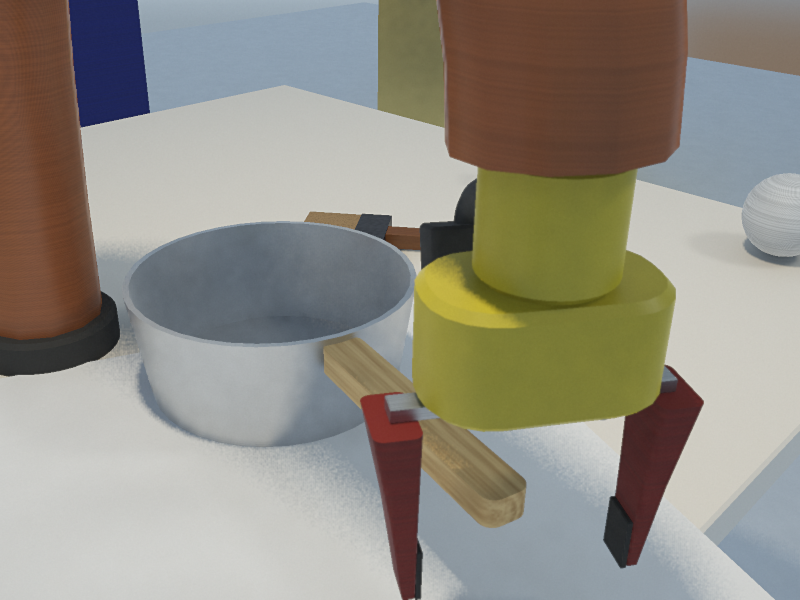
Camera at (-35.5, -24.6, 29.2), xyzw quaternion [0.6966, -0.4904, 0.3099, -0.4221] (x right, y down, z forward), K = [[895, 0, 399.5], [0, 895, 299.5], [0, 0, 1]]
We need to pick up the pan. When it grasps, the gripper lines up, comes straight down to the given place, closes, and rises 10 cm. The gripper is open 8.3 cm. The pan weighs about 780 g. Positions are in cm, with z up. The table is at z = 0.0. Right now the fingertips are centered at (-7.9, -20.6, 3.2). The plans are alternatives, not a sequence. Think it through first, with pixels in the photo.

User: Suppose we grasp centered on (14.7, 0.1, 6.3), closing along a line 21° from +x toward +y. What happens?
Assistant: Open fingertips: (294, 207) and (284, 254)
Their height above the table: 6.3 cm
Way in: clear.
The fingers overlap it by 0.6 cm from their tips.
Width at the pads: 0.3 cm
Once gripped, the pads press on it about 5° from head-on.
Weight: about 780 g
Center of mass: (281, 345), 8.9 cm horizontally from the middle of where it's gripped
That's more twist than the pads can resist.
Answer: It swings in the fingers, since they grip too far from its center of mass.

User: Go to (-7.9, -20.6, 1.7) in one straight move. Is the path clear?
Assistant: Path of the gripper's tip: (515, 569) to (513, 596)
Height above the table: 3.2 cm to 1.7 cm
Nothing is in the way.
Answer: Yes
